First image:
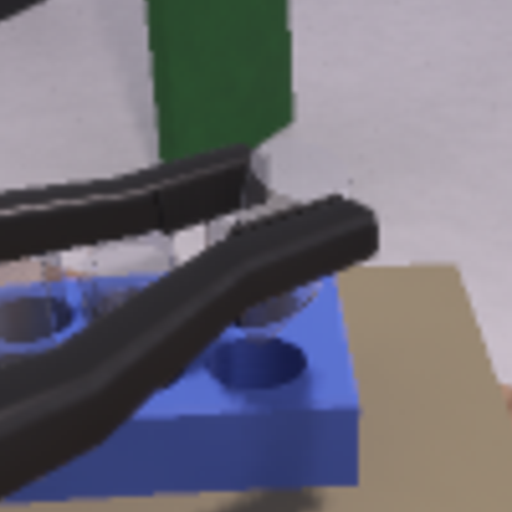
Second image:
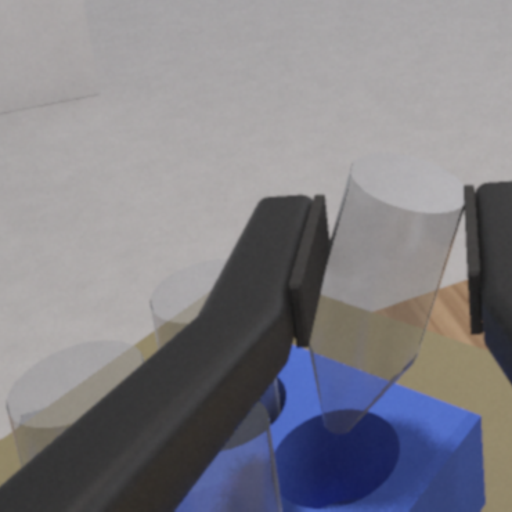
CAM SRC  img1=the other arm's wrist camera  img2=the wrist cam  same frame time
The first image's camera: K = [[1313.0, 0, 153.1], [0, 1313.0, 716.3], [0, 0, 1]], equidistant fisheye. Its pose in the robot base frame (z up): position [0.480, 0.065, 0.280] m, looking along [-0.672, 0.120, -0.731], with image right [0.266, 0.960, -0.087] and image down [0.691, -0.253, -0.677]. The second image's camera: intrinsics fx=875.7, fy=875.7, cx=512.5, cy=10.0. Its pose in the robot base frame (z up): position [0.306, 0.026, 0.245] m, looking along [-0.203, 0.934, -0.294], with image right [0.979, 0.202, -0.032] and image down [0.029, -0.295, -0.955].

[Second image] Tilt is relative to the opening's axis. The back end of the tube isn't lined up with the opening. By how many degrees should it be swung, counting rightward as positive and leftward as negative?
-19.0°
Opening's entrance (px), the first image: (256, 362)
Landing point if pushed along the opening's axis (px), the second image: (341, 456)
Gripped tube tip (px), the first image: (256, 337)
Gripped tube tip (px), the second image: (337, 423)
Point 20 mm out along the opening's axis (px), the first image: (252, 281)
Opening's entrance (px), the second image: (335, 455)

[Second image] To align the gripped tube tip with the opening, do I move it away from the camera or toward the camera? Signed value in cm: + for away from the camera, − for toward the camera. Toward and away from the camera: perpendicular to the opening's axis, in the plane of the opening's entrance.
+0.04
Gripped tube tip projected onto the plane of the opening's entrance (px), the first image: (258, 364)
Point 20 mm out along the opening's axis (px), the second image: (324, 358)
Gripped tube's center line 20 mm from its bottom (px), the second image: (367, 323)
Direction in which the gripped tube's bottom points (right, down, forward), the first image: [-0.12, 0.46, 0.88]
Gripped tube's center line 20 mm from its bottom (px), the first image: (274, 269)

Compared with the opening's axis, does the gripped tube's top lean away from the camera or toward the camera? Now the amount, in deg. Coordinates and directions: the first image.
Toward, 14.7°
